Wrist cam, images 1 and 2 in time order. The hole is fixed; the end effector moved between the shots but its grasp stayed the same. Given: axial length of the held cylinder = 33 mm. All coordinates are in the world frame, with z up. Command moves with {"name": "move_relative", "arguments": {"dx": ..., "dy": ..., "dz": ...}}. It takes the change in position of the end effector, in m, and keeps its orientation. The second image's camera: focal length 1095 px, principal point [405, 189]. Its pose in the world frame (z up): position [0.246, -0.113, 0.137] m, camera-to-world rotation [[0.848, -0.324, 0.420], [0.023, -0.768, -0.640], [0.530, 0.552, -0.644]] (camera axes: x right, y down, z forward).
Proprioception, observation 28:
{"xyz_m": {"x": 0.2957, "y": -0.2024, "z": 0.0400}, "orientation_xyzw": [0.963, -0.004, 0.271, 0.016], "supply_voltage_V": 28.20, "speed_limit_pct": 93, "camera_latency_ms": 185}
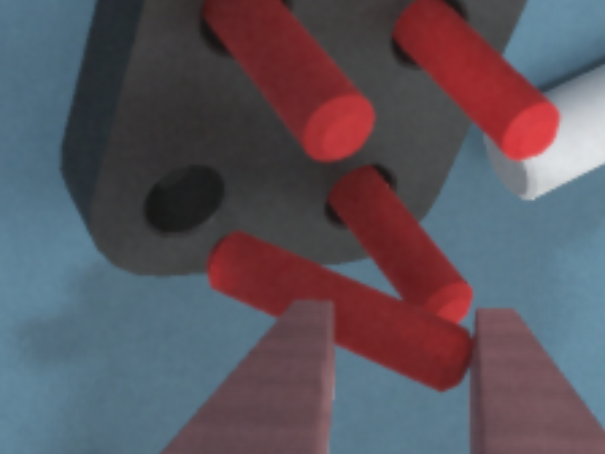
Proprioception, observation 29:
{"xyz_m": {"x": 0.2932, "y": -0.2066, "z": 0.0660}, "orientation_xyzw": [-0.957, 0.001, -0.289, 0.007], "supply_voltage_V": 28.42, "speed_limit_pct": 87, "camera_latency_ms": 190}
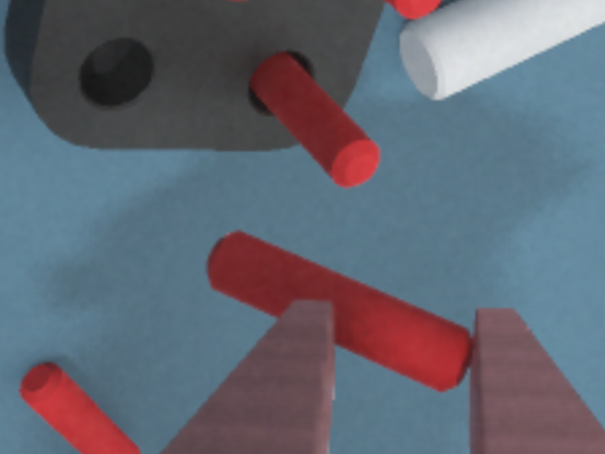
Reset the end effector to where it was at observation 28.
{"name": "move_relative", "arguments": {"dx": 0.0025, "dy": 0.0042, "dz": -0.0260}}
